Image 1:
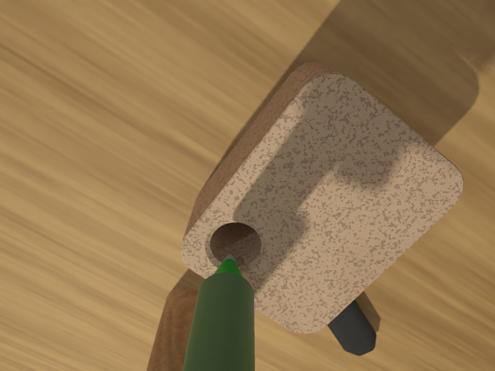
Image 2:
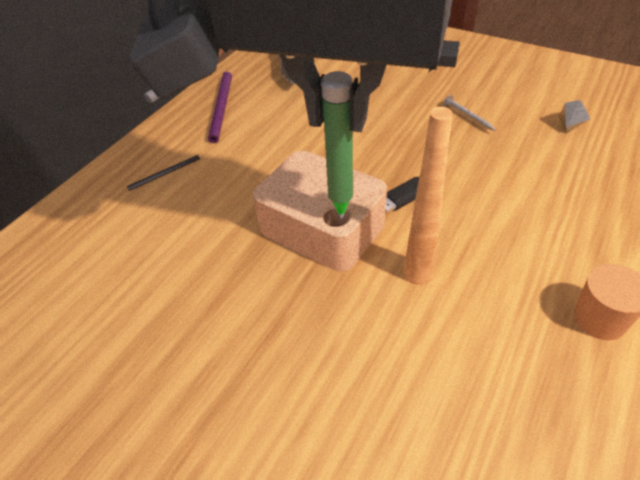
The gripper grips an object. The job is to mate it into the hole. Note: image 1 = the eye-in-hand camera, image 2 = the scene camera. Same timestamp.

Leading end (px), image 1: (229, 256)
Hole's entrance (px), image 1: (235, 247)
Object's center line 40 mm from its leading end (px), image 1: (221, 348)
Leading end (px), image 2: (341, 217)
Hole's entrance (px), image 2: (336, 215)
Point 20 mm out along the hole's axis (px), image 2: (335, 193)
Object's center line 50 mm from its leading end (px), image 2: (339, 157)
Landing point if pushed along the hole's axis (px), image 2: (341, 217)
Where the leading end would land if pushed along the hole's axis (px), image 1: (229, 255)

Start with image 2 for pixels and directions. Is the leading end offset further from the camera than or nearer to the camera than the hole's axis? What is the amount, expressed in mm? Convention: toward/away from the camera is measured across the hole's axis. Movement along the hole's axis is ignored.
Nearer, 1.8 mm
